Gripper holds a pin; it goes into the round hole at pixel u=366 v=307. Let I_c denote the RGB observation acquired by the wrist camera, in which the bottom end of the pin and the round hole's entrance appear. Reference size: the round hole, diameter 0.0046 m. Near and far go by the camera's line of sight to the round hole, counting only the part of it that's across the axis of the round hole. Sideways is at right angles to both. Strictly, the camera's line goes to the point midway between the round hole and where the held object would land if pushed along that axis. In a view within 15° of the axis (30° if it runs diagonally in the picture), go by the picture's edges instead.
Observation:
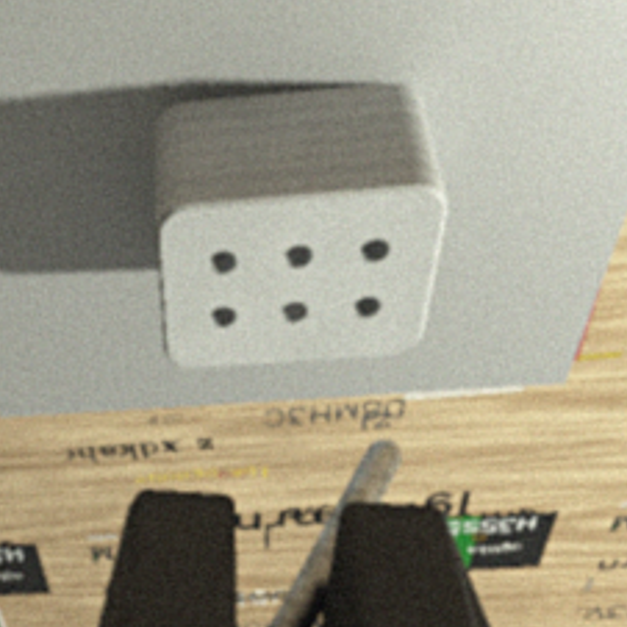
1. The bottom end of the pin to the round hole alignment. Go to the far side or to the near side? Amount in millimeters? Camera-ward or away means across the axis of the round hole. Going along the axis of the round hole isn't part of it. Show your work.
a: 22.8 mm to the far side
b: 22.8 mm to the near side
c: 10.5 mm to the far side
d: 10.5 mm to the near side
Tip at x=390, y=445, round hole at x=366, y=307
Gap along the axis ≈ 47.3 mm
Pushed straight in, it lands at x=347, y=195
Its miss has a component of 113.3 px to the near side
Scale that way ≈ 4.98 px/mm
Offset = 113.3 / 4.98 = 22.8 mm
=> a

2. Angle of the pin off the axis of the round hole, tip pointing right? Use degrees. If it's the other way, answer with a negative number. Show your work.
Tip at x=390, y=445
20 mm back along its center line: x=325, y=564
If it were straight, that would be at x=413, y=583
The difference has a component of 83.7 px left
At about 9.29 px/mm, that's 83.7 / 9.29 = 9.0 mm
Its tail end leans asin(9.0 / 20) = 27° that way, so its tip points right
=> 27

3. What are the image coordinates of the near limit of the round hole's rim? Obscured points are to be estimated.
x=365, y=297

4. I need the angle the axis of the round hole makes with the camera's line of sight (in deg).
44°

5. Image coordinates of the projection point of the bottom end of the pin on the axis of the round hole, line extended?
x=408, y=547
